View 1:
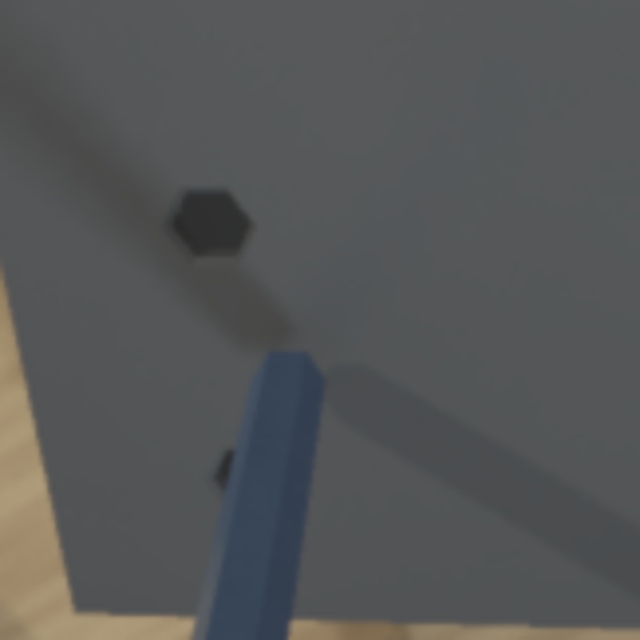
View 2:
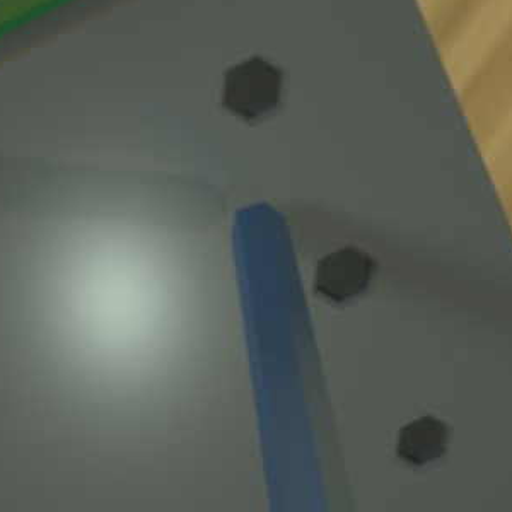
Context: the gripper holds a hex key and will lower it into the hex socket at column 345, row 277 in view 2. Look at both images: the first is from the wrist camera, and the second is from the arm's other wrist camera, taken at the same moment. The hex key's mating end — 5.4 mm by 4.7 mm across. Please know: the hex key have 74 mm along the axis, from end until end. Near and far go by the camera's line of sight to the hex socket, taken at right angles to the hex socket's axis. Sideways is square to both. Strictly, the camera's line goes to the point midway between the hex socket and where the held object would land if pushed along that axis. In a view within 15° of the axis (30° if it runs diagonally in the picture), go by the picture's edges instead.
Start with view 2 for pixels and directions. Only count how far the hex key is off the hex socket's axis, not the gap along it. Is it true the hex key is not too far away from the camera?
Yes
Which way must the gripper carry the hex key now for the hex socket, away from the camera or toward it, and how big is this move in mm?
Away from the camera, 11 mm.
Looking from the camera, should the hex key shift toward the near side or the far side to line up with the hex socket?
Far side
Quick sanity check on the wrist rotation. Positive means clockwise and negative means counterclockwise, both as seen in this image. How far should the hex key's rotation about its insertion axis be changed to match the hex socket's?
-5°
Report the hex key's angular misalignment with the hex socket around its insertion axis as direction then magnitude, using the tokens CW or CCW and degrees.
CW 5
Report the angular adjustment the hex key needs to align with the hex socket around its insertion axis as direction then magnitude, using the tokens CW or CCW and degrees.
CCW 5
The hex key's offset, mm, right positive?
-5 mm
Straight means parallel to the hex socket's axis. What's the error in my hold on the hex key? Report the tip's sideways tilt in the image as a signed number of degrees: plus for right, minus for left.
8°
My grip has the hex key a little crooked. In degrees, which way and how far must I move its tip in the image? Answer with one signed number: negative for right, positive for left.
8°
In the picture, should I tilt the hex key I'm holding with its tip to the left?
Yes
